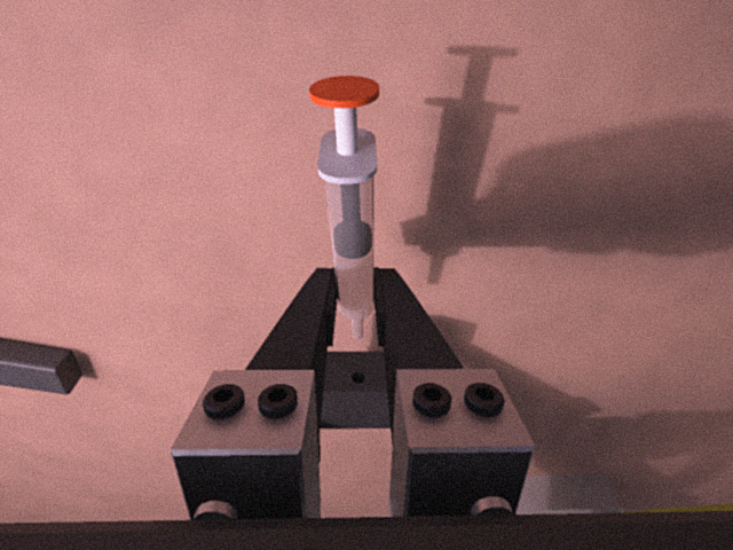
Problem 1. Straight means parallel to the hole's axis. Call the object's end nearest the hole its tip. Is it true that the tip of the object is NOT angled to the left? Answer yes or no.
yes

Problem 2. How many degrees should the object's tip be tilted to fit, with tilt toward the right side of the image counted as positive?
-2°

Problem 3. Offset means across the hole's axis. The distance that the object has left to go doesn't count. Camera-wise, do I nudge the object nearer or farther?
nearer

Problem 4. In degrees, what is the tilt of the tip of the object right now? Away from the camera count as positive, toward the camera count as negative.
+2°
